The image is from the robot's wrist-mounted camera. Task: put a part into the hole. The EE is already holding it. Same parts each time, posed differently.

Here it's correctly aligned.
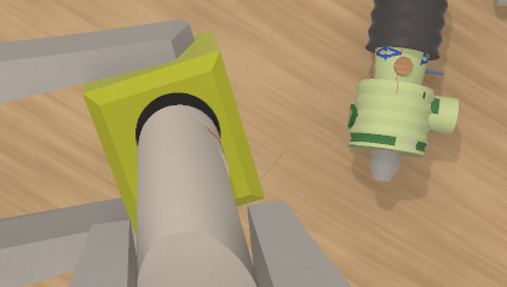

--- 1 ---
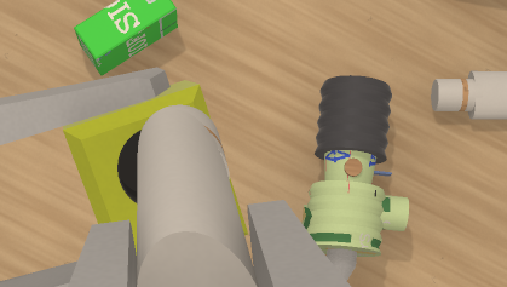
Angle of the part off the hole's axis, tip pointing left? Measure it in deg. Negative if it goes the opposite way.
-4
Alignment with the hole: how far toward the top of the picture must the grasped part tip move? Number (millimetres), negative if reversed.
-4.5
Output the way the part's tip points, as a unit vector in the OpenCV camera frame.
[-0.13, -0.42, 0.90]

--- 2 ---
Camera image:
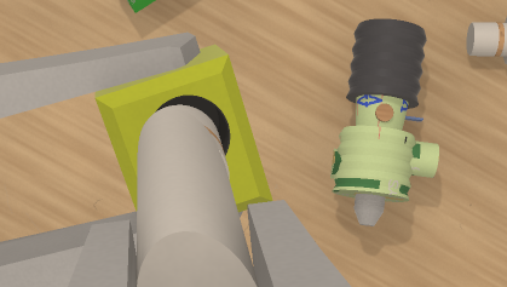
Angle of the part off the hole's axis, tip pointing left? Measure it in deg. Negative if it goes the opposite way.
-2
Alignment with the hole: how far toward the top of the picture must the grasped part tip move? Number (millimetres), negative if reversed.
-0.5
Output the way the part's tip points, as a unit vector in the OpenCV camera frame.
[-0.13, -0.42, 0.90]

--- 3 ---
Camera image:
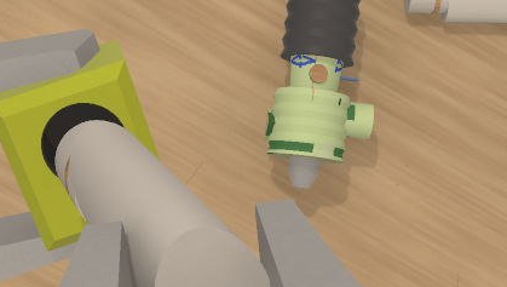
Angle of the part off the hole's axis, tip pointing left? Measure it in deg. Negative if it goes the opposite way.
9
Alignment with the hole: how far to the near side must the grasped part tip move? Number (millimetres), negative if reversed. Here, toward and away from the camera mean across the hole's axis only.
0.8
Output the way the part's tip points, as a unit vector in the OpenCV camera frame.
[-0.36, -0.36, 0.86]

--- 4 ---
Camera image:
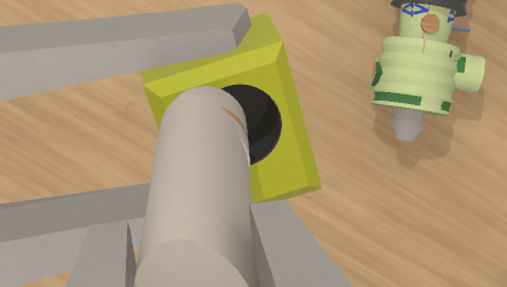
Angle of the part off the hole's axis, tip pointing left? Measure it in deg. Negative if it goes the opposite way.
-4
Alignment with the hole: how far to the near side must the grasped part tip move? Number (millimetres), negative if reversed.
-2.7
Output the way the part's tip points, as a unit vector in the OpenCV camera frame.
[-0.05, -0.47, 0.88]

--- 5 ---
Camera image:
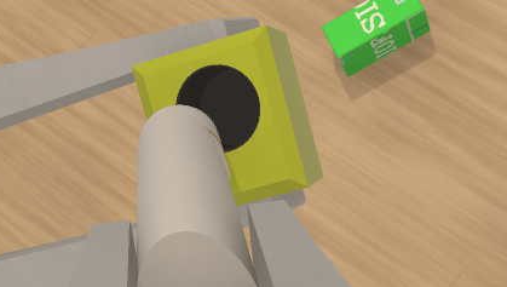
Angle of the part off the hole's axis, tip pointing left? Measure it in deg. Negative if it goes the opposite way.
17
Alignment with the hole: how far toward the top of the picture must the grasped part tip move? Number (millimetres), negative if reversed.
5.7
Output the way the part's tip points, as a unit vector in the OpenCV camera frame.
[-0.13, -0.42, 0.90]

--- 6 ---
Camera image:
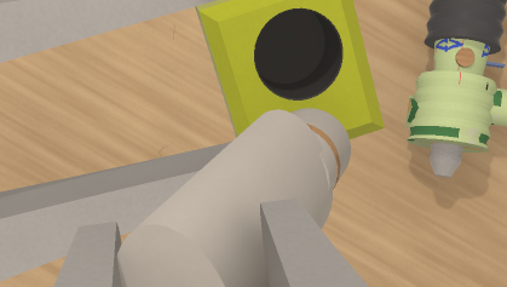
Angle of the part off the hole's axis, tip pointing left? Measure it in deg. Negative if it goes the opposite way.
-22
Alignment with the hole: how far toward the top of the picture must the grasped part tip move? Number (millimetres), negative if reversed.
14.9
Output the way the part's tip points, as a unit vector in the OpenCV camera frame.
[0.25, -0.40, 0.88]

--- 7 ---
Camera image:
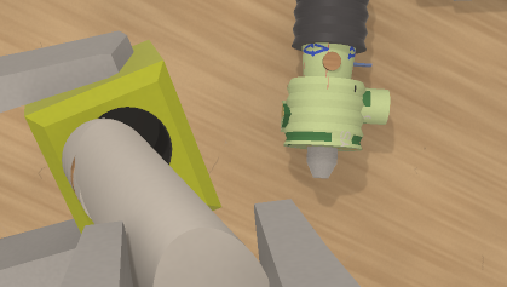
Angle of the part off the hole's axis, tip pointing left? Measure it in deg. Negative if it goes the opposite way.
7
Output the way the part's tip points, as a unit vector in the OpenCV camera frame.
[-0.34, -0.37, 0.86]
